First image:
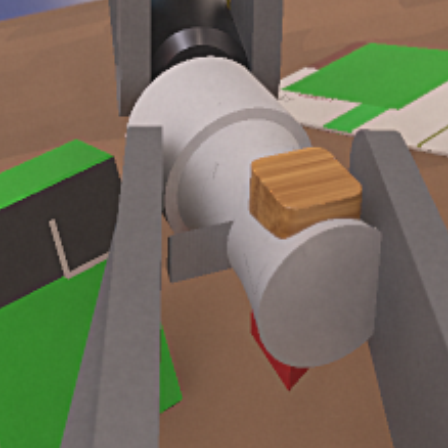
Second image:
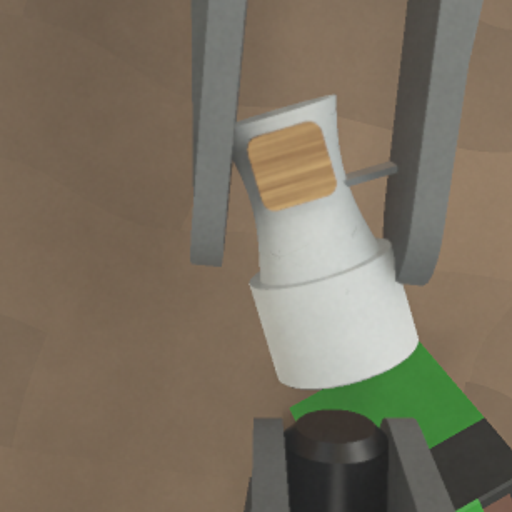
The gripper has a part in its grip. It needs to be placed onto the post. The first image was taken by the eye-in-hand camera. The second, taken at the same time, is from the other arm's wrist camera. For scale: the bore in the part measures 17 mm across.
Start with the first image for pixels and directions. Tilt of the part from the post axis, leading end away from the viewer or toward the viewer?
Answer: toward
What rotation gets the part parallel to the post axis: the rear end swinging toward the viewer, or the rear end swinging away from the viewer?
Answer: toward
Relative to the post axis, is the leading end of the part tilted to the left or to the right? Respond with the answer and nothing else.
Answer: left
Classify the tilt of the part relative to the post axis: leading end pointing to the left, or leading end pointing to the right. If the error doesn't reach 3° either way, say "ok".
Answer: left
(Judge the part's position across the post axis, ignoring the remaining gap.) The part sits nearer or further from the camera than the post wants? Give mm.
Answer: Further, 1.4 mm.
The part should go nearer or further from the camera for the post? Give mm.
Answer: Nearer, 1.4 mm.
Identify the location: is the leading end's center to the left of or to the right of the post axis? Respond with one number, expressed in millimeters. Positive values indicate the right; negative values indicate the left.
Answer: -2.3
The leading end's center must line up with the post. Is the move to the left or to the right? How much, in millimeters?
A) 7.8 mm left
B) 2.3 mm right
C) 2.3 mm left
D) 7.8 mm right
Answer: B
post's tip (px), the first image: (200, 80)
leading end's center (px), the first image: (195, 124)
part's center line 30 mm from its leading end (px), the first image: (296, 252)
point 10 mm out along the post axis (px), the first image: (209, 112)
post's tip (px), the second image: (335, 425)
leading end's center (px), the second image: (347, 357)
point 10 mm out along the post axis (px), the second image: (336, 360)
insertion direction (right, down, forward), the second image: [0.00, 0.99, 0.13]
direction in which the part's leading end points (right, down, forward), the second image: [0.29, 0.95, 0.09]
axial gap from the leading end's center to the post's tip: 9.8 mm
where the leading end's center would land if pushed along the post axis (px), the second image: (346, 420)
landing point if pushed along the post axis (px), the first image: (188, 91)
